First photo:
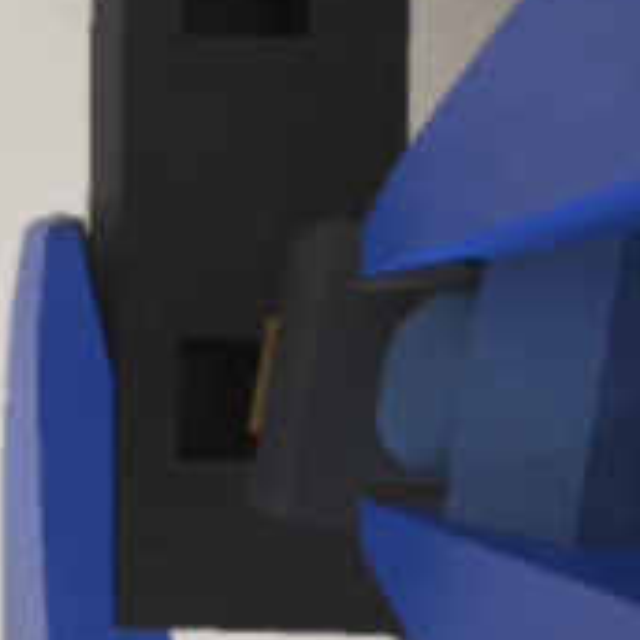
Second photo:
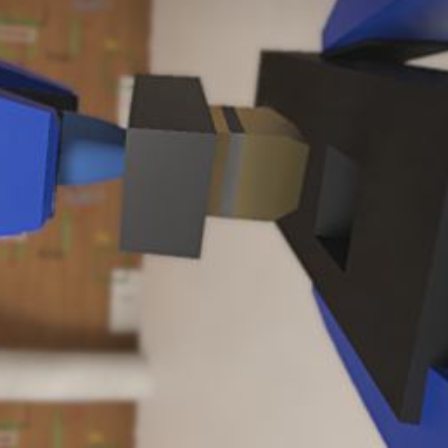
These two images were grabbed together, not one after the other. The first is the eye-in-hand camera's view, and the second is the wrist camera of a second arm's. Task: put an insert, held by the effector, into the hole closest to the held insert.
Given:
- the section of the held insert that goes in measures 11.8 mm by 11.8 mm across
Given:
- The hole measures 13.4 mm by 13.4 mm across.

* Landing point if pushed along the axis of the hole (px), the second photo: x=337, y=168
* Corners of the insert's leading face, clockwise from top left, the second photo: x=294, y=124, x=309, y=146, x=297, y=208, x=283, y=180
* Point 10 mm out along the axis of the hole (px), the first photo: x=277, y=400
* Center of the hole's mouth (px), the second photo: x=335, y=204
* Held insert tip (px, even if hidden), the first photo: x=305, y=384
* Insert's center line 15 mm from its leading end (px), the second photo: x=179, y=155
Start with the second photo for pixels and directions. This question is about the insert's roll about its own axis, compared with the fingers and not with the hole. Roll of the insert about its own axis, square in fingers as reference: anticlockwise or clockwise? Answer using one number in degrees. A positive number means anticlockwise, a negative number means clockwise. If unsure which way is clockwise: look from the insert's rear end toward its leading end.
-8.9
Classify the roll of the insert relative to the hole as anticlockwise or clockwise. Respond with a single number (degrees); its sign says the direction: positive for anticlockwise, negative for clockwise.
-8.9
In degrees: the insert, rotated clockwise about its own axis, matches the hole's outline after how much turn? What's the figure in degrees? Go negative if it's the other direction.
-8.9
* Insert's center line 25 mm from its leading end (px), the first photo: x=424, y=386
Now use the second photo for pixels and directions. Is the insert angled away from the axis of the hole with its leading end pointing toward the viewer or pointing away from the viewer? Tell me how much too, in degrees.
0.0°
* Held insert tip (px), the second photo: x=295, y=164
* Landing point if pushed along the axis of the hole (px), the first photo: x=286, y=384
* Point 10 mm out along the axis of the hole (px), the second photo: x=255, y=197
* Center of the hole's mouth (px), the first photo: x=243, y=398
